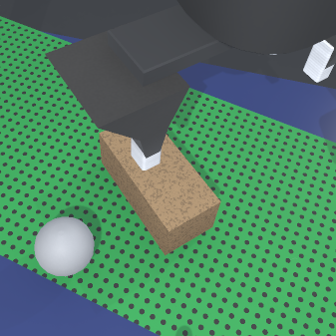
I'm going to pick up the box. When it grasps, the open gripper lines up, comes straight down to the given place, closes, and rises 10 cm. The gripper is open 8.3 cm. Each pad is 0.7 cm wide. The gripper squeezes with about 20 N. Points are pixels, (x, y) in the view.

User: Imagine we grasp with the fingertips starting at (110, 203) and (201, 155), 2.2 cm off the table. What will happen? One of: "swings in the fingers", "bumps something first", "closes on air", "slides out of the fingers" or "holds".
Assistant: holds
